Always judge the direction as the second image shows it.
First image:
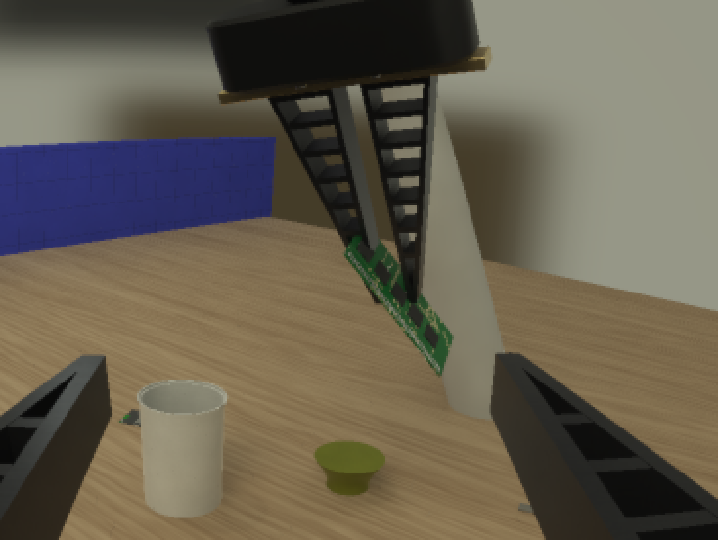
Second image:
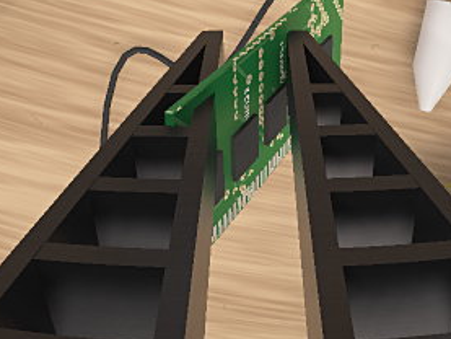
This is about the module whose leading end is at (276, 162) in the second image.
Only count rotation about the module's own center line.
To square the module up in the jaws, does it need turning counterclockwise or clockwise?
counterclockwise
